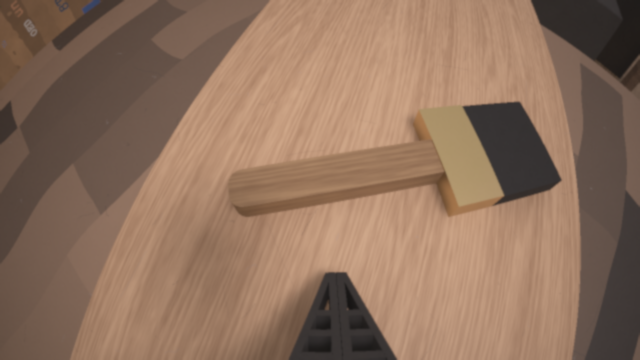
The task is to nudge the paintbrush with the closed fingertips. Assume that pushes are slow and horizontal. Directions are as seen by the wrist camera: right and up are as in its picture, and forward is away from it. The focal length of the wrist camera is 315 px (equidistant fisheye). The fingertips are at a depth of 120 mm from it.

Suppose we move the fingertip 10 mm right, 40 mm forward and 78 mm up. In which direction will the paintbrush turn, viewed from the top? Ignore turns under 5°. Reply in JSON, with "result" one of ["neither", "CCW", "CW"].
{"result": "CW"}

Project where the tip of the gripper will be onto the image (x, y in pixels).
(350, 105)

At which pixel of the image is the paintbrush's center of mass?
(444, 159)

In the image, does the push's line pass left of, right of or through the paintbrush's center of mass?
Left of it

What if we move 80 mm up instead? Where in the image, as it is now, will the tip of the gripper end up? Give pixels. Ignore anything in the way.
(335, 79)
